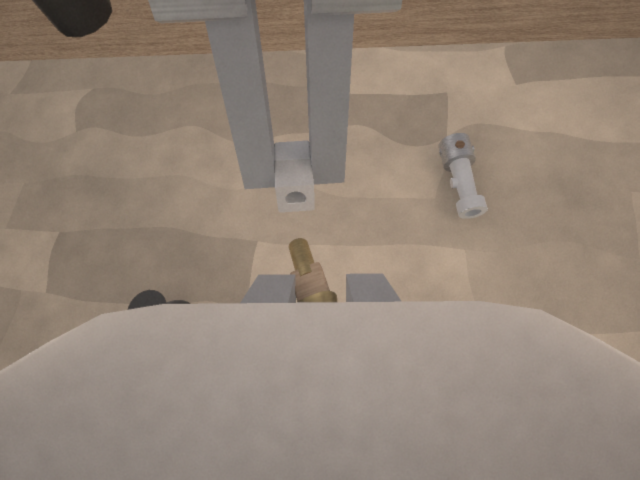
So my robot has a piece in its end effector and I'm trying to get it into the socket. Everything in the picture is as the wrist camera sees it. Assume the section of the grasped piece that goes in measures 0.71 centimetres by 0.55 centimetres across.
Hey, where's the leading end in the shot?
x=298, y=244
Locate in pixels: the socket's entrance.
x=295, y=199
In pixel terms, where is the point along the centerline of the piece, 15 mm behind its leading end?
x=308, y=278
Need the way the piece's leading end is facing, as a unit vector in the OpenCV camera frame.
[-0.26, -0.72, 0.64]
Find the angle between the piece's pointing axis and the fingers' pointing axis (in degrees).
42
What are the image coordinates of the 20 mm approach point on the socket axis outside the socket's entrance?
x=298, y=244
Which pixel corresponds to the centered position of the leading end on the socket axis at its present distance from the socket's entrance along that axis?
x=297, y=230
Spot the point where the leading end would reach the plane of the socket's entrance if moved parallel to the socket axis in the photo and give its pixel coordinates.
x=296, y=213
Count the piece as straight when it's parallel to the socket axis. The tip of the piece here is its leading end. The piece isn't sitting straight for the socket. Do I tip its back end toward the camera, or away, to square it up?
Away
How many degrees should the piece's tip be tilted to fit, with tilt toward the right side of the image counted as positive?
10°
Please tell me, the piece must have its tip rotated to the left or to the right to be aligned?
To the right.
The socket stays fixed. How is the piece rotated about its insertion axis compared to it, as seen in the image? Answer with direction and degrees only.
counterclockwise 14 degrees
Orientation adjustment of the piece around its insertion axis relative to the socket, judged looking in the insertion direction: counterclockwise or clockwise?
clockwise
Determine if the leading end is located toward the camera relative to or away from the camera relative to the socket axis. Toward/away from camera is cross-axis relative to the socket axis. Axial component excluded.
away
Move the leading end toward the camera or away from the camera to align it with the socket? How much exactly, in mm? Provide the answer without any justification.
8 mm toward
